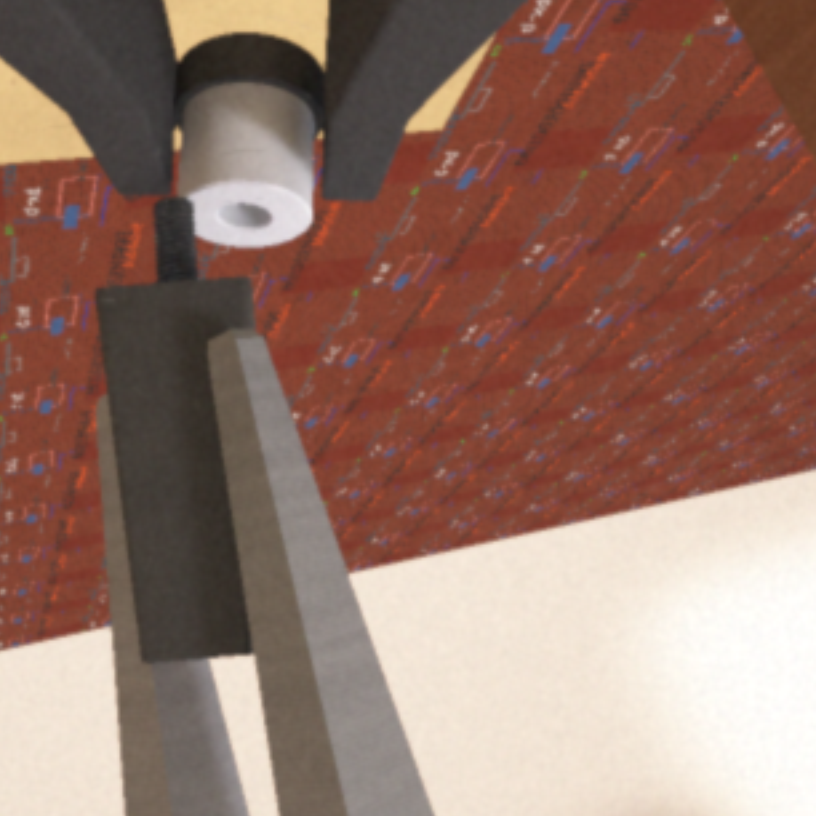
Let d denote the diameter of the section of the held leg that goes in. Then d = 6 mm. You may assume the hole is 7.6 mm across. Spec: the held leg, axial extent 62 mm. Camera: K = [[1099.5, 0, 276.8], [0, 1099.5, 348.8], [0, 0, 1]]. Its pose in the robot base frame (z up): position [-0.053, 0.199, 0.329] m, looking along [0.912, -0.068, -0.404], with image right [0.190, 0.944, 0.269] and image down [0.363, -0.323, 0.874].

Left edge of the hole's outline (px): (217, 215)
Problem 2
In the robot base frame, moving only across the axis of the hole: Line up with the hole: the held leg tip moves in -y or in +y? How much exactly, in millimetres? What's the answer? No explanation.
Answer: +y, 8 mm
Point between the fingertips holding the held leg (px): (169, 365)
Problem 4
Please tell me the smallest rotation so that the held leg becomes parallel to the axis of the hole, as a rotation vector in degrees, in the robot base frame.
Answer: [5, -6, -2]
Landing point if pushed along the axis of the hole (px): (173, 201)
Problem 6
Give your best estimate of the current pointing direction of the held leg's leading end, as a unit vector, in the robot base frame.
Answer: [-0.11, 0.21, -0.97]
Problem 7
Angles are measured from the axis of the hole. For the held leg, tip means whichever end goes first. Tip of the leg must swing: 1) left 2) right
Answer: 2
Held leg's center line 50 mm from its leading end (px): (194, 563)
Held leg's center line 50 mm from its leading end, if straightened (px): (146, 559)
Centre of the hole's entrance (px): (243, 217)
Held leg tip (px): (173, 204)
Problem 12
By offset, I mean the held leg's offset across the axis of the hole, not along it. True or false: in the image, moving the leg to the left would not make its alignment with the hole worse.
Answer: False
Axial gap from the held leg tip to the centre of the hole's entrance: 1 mm
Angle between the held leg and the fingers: 9°
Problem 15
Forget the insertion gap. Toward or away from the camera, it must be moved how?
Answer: Away from the camera
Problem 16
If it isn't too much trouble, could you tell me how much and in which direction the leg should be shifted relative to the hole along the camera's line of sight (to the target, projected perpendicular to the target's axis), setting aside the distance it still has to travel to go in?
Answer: 3 mm away from the camera
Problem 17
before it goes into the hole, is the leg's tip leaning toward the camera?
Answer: yes
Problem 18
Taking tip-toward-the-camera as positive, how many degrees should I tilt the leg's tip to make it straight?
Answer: -5 degrees
